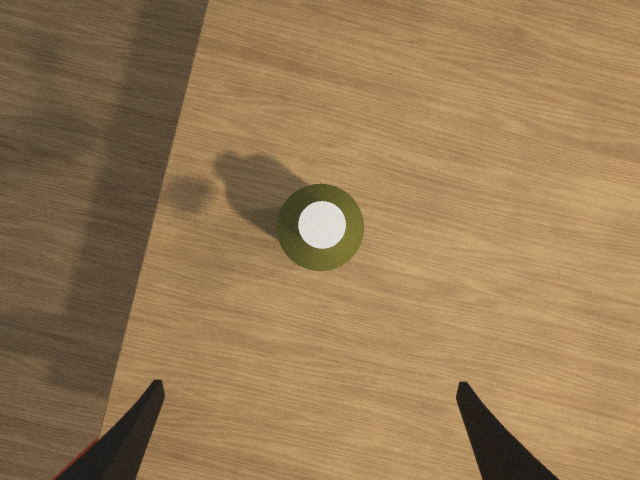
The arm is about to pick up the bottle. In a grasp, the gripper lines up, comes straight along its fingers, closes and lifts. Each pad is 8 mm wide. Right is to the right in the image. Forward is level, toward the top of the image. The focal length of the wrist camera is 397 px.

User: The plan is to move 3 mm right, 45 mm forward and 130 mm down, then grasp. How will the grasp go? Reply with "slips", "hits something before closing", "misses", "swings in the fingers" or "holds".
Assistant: slips
